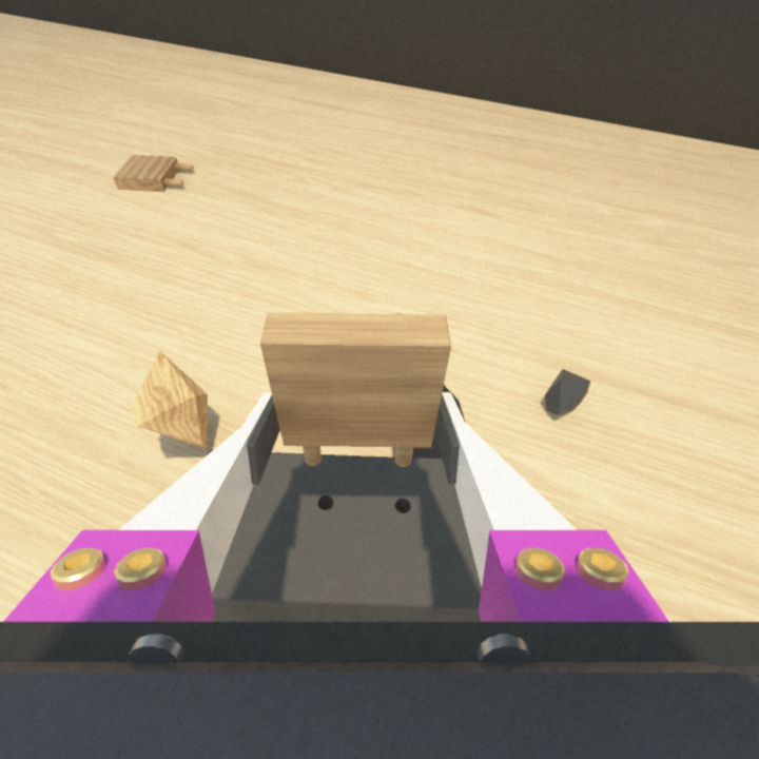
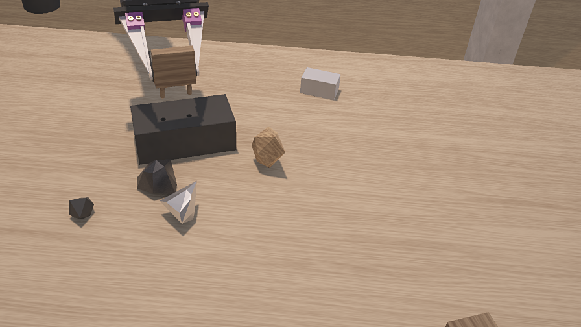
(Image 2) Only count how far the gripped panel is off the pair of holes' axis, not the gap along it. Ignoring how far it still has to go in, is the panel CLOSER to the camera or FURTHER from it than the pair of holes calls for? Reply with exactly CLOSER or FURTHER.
CLOSER
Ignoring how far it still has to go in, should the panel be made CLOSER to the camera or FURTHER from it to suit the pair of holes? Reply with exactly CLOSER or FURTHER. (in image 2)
FURTHER
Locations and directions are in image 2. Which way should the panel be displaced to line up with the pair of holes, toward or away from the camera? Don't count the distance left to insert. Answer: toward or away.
away
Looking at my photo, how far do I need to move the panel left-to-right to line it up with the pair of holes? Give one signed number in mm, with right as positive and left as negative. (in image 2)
-2.5 mm
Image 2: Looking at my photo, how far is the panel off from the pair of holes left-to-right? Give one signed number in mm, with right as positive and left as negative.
+2.5 mm
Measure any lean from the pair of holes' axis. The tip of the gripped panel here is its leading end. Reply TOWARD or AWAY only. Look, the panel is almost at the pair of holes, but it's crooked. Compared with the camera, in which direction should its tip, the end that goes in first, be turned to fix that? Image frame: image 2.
TOWARD
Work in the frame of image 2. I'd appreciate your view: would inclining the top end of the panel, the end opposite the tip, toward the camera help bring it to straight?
No
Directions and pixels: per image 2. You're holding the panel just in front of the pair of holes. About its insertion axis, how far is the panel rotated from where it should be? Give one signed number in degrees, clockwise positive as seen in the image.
-2°
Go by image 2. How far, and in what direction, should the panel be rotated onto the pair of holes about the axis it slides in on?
2 degrees clockwise
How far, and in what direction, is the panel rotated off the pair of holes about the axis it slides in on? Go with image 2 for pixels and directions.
2 degrees counterclockwise
